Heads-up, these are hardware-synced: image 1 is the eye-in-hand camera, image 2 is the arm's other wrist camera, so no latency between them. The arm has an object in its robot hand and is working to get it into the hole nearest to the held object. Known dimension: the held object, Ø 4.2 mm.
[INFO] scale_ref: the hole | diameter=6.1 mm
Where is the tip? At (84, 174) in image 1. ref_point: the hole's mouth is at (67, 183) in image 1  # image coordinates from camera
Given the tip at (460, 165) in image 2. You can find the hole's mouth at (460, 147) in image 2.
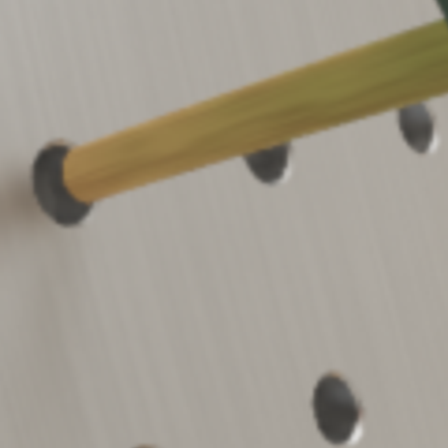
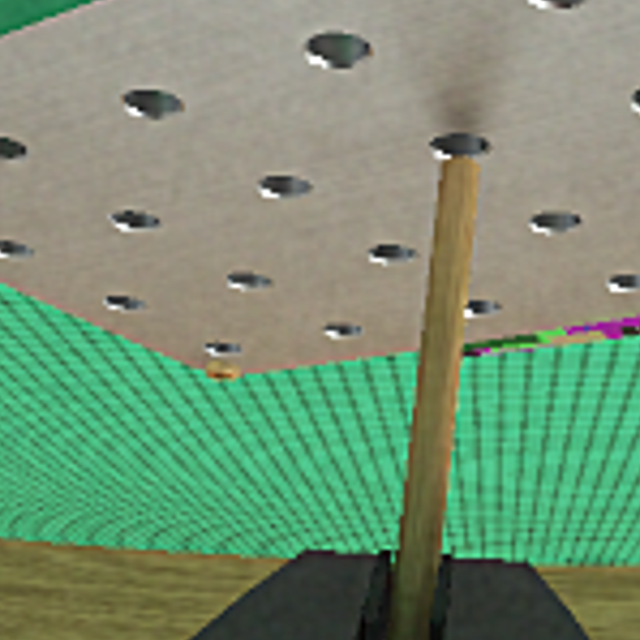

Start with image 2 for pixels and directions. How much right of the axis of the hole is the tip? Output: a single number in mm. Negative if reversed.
+0.1
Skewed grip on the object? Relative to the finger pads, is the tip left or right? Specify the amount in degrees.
Right, 3 deg
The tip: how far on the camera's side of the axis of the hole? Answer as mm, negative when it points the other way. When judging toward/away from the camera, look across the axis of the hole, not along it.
+0.1
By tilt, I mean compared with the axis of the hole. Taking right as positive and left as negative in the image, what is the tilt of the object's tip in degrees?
4°
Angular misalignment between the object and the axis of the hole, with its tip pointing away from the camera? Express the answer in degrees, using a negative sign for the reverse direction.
+3
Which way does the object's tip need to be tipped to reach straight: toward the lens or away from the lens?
Toward the lens, by 3°.
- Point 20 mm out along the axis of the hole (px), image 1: (257, 112)
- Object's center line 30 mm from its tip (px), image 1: (379, 77)
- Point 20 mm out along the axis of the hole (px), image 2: (455, 324)
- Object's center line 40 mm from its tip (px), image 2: (420, 533)
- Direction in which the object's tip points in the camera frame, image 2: [0.12, -0.86, 0.49]
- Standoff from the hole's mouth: 2.2 mm
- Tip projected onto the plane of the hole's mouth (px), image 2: (461, 147)
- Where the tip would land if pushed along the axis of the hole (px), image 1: (66, 181)
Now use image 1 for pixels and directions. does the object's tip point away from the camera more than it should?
yes
